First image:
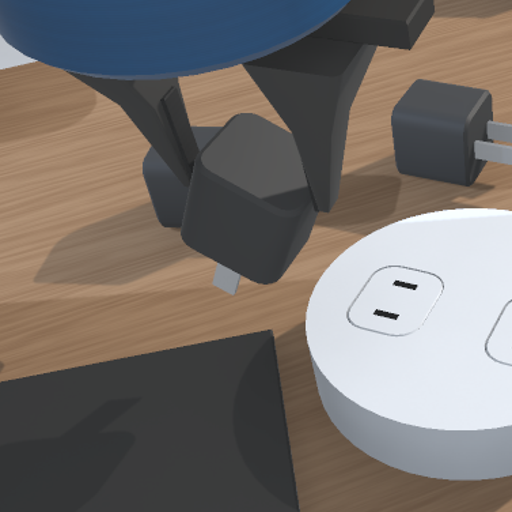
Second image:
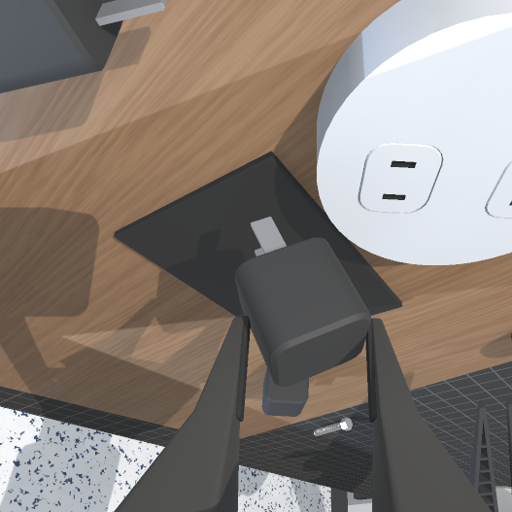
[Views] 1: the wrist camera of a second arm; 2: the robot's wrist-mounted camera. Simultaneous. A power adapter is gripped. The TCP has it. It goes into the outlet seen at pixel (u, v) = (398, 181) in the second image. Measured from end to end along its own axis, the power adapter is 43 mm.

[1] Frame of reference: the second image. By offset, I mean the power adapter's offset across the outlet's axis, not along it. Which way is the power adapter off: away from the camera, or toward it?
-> away
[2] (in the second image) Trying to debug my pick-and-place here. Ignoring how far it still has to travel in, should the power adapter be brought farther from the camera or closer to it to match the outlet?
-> Closer
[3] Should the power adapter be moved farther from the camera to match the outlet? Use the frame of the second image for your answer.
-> No
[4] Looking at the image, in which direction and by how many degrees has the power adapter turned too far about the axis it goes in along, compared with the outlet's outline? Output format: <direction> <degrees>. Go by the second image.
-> counterclockwise 2
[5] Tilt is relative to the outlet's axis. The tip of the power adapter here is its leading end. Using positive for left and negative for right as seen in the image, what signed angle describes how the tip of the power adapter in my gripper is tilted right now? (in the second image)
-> 25°
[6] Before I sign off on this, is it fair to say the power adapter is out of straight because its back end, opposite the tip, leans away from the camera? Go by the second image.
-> Yes
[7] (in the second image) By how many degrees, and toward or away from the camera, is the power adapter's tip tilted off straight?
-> 2 degrees, toward the camera.
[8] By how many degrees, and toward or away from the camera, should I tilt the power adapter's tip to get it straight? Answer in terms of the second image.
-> 2 degrees, away from the camera.
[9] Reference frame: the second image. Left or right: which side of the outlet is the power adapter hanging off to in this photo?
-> left
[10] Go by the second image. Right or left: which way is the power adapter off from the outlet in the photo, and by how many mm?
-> Left, 41 mm
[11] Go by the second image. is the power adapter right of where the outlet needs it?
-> no
